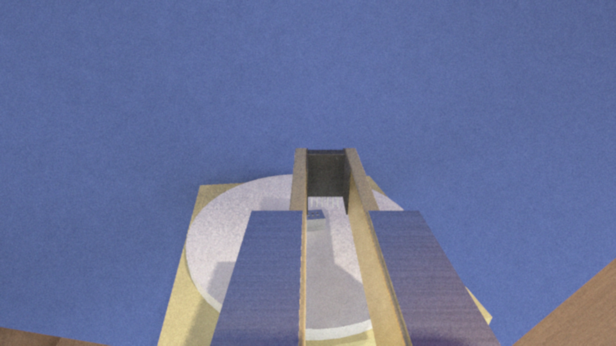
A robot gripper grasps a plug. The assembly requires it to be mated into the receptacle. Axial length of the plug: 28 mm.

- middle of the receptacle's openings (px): (305, 215)
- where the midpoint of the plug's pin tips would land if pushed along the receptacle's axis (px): (323, 219)
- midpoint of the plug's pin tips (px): (324, 205)
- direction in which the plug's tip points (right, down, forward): [0.00, 0.89, 0.45]
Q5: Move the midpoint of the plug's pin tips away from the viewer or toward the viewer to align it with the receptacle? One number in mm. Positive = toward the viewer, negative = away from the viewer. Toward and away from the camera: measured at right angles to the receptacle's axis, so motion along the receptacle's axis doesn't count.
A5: -2
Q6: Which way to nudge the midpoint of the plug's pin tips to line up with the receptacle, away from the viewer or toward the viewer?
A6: away
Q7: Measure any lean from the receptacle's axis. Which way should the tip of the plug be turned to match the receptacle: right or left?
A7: Left
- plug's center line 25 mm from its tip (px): (326, 158)
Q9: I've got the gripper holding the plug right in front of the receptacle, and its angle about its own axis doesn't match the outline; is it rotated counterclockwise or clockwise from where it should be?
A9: It's rotated 12° clockwise from where it should be.
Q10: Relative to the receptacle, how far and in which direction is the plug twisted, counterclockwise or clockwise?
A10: It's twisted 12° clockwise.
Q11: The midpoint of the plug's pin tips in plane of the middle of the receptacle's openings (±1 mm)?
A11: no
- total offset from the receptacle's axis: 9 mm
